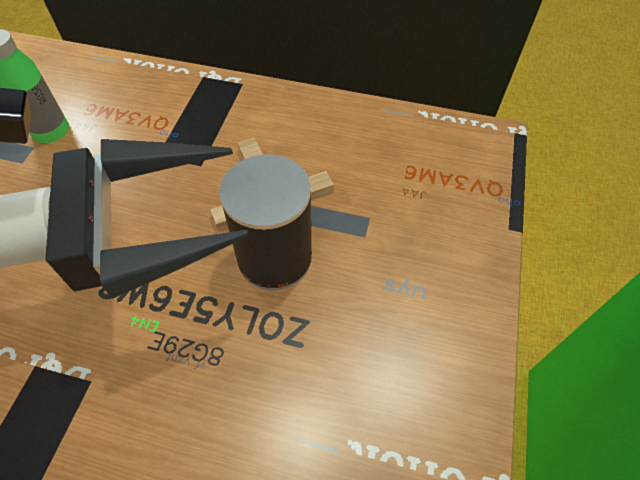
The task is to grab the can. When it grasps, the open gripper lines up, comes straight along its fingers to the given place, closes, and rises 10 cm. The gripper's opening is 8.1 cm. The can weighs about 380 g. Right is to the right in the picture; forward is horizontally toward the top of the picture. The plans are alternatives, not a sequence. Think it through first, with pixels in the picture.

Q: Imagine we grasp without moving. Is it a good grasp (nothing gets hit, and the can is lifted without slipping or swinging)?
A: Open fingertips: [232, 152] and [247, 231]
Their height above the table: 11.8 cm
Way in: clear.
Between the pads: nothing. They close 0.6 cm to the side of it.
Answer: No

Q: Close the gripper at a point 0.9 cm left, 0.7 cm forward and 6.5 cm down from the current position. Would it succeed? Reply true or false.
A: Open fingertips: [233, 193] and [246, 265]
Their height above the table: 5.3 cm
Way in: clear.
The fingers overlap it by 0.9 cm from their tips.
They meet a corner or a slope.
That's too steep for friction to hold.
Answer: false
